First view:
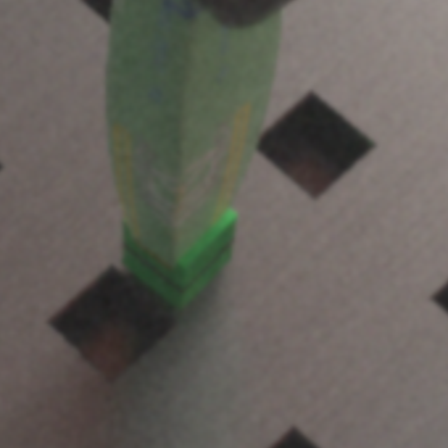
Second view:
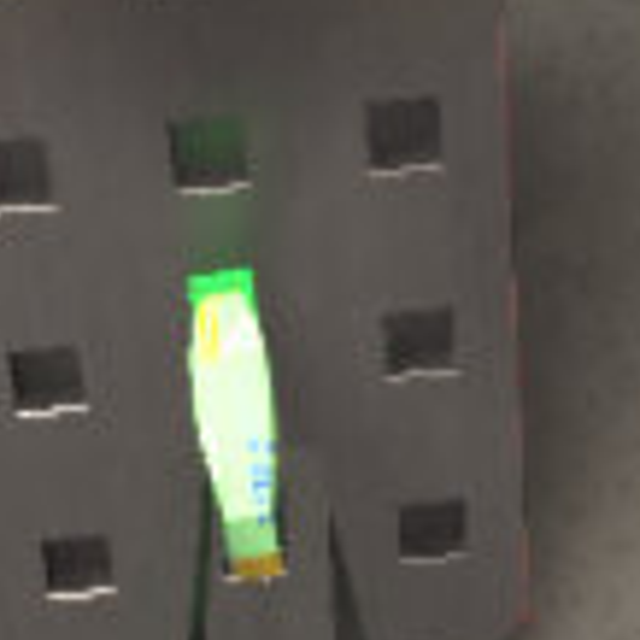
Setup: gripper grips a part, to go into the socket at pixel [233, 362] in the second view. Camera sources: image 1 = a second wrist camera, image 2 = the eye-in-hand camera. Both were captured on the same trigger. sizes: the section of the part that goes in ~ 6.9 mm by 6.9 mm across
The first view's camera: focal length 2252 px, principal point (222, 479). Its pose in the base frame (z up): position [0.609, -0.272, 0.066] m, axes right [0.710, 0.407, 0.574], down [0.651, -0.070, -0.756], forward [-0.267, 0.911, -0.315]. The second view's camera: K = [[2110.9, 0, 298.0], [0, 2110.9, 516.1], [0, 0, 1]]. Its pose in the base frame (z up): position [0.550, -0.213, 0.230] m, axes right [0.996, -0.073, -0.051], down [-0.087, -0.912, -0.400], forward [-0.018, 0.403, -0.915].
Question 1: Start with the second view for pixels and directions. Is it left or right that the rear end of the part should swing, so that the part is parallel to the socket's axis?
Left
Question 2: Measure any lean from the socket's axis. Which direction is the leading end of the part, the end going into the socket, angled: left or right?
left
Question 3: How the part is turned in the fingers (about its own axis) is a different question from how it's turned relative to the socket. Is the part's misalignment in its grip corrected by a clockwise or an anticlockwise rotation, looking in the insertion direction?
Clockwise
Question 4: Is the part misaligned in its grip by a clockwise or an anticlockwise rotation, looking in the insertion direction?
Anticlockwise
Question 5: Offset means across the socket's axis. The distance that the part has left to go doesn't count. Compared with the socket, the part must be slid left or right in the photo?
Right
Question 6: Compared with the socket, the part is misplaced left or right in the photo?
Left
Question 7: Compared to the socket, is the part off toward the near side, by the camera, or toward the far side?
Toward the near side, 8.2 mm.
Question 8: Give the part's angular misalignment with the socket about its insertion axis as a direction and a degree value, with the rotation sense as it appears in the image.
anticlockwise 4 deg
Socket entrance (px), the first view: (111, 323)
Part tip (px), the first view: (176, 262)
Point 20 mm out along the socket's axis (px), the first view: (107, 209)
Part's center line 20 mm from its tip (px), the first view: (185, 150)
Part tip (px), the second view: (225, 300)
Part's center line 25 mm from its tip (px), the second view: (235, 391)
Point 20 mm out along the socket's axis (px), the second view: (235, 438)
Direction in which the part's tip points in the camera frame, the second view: [-0.08, -0.48, 0.87]
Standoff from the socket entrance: 0.3 mm
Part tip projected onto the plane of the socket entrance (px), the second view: (225, 299)
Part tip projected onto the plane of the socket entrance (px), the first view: (176, 264)
